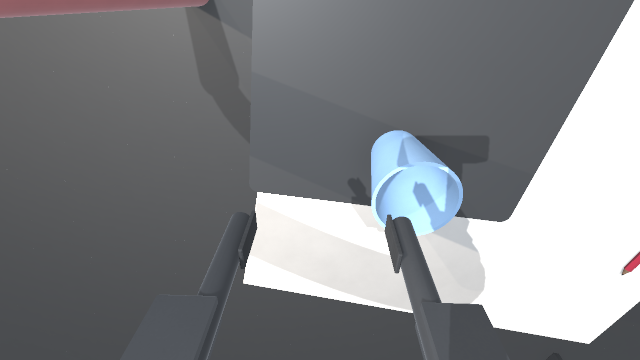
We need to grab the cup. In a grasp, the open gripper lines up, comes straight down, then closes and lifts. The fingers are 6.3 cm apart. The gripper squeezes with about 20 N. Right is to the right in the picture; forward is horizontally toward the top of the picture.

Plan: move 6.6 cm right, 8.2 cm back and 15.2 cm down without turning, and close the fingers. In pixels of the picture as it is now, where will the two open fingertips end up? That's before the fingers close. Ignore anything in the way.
(356, 192) and (416, 194)

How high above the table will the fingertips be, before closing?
6.8 cm

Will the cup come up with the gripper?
Yes

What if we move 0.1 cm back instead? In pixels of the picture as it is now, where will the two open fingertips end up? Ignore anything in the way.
(256, 220) and (385, 224)

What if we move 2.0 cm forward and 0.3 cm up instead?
(250, 187) and (391, 191)

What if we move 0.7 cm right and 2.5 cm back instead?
(274, 256) and (393, 259)

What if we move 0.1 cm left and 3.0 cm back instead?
(260, 262) and (377, 266)

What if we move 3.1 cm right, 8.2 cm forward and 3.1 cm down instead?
(322, 27) and (466, 30)

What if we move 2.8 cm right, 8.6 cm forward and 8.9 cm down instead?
(317, 11) and (423, 14)

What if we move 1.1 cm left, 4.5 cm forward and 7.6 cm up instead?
(102, 275) and (421, 284)

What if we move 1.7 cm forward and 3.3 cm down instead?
(265, 158) and (379, 161)
